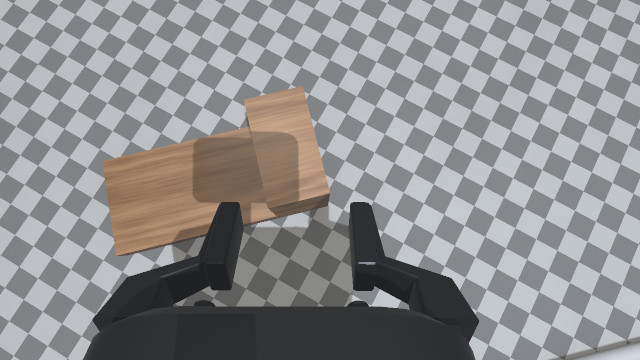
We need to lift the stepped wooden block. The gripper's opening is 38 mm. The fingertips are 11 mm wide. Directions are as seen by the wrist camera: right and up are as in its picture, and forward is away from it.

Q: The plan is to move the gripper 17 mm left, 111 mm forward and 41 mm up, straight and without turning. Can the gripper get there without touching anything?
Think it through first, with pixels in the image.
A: Path of the gripper's tip: (295, 215) to (279, 136)
Height above the table: 90 mm to -12 mm
After 43 mm, a finger hits the stepped wooden block at (329, 189).
Answer: No.
